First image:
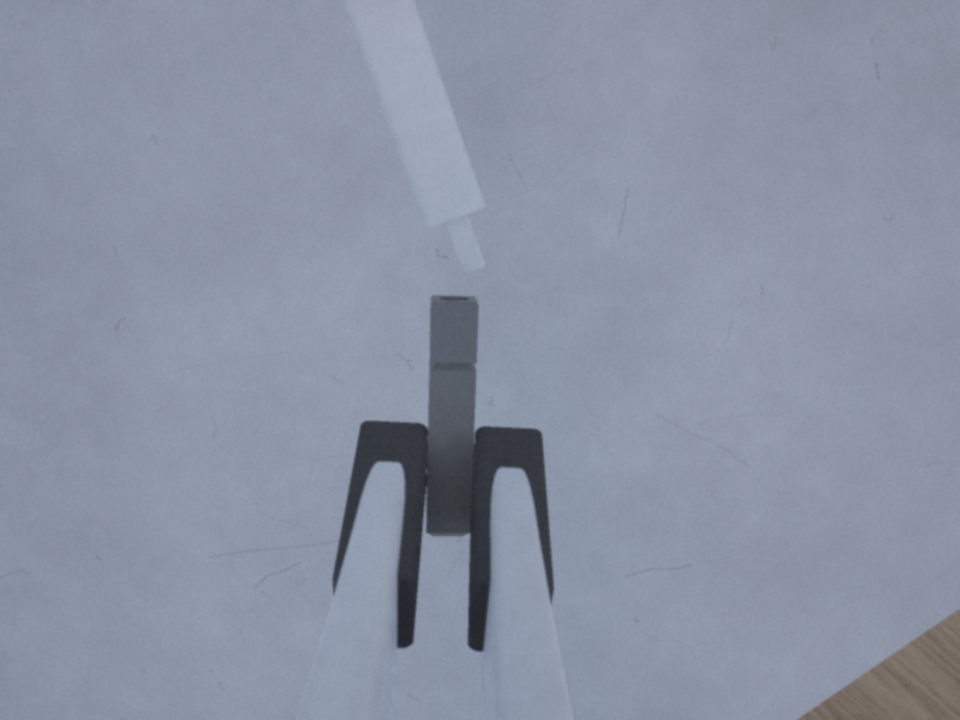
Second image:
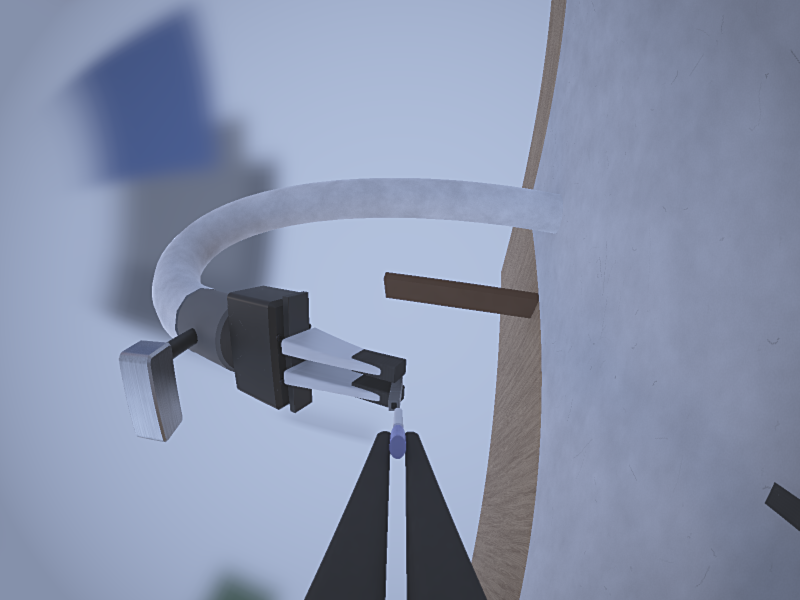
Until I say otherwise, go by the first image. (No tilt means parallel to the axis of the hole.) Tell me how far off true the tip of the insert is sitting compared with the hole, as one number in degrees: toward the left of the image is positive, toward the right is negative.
-21°
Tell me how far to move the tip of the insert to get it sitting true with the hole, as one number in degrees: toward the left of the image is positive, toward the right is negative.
21°
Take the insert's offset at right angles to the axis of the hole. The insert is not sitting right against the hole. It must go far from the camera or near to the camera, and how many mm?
Near to the camera, by 2.7 mm.
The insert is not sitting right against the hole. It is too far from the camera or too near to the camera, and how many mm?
Too far from the camera, by 2.7 mm.
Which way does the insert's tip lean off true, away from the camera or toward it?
Toward
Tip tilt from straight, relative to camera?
2° toward the camera.
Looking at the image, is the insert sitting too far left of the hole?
No
